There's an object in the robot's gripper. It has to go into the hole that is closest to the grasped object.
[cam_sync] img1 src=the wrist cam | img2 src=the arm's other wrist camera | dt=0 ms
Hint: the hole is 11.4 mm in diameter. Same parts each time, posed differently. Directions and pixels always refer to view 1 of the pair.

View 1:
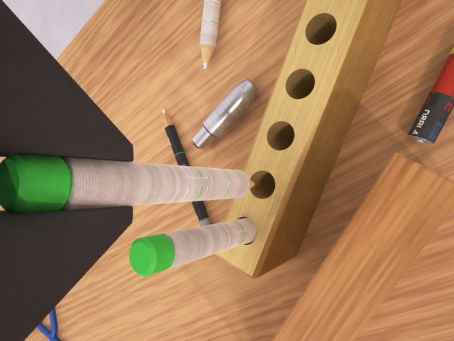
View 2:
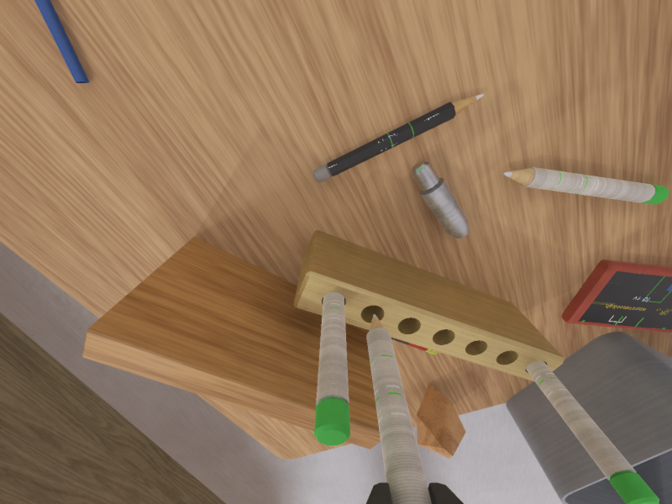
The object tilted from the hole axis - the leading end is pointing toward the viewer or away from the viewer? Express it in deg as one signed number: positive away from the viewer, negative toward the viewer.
0
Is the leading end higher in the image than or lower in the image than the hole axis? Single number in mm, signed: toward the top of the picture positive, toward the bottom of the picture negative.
0
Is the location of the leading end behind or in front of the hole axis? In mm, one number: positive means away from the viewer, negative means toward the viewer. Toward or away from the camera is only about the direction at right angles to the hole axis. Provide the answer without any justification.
2
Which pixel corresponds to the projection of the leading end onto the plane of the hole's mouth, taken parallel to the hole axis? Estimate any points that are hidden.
(256,184)

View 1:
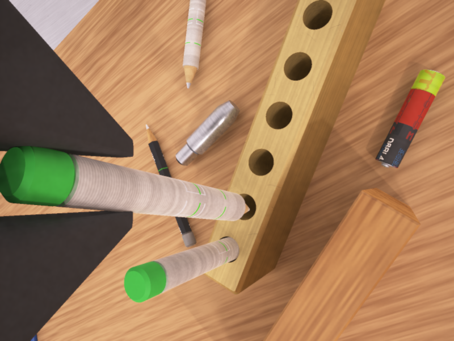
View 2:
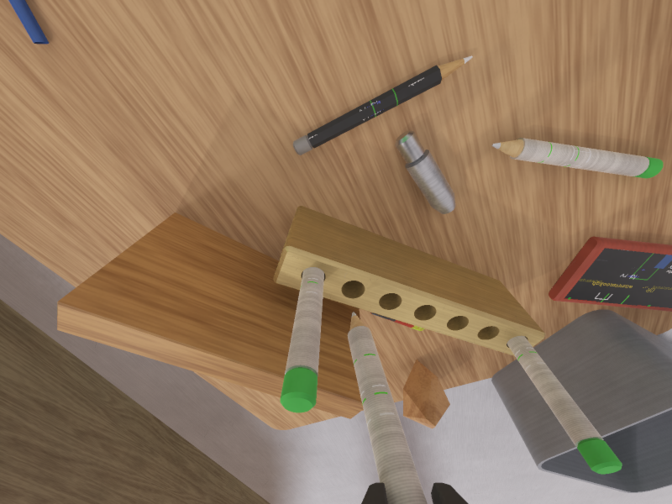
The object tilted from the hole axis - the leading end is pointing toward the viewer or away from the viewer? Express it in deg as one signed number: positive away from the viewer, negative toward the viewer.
-1
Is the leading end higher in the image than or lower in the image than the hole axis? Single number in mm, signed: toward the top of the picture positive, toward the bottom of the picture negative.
-1
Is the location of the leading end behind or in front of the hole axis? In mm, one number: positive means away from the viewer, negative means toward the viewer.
-6
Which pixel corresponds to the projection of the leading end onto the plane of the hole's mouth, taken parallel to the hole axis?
(257,207)

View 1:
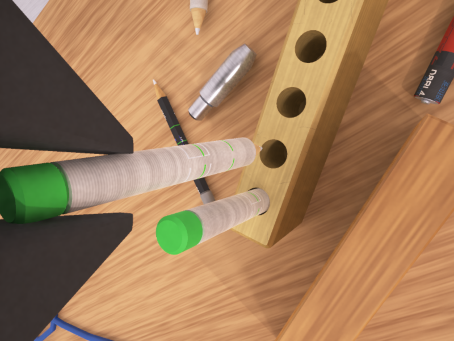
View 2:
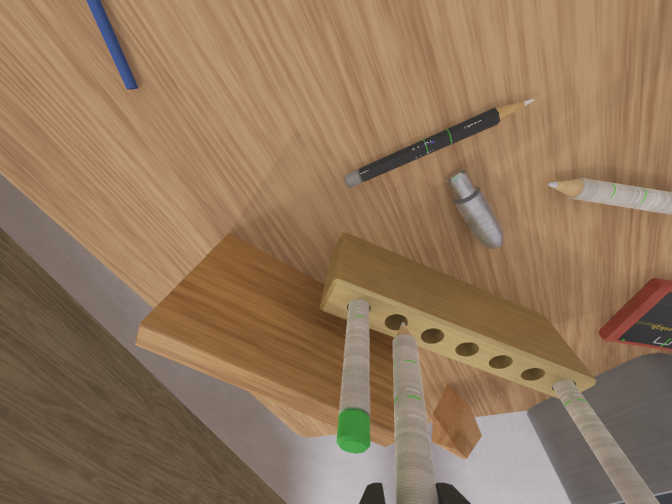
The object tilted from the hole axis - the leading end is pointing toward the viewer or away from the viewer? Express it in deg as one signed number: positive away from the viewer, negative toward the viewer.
-7
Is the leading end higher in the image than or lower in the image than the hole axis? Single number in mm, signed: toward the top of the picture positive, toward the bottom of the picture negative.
2
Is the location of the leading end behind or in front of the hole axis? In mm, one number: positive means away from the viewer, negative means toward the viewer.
4
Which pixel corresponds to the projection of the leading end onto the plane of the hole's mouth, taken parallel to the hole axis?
(264,148)
